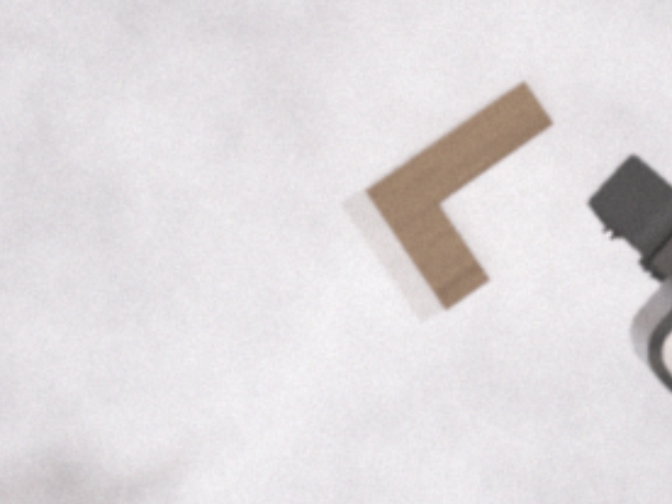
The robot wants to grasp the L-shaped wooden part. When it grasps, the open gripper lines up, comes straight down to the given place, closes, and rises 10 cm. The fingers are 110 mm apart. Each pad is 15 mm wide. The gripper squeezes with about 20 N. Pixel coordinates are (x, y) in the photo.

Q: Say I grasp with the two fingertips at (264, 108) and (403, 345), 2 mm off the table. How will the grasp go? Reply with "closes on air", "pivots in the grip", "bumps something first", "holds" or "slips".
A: closes on air
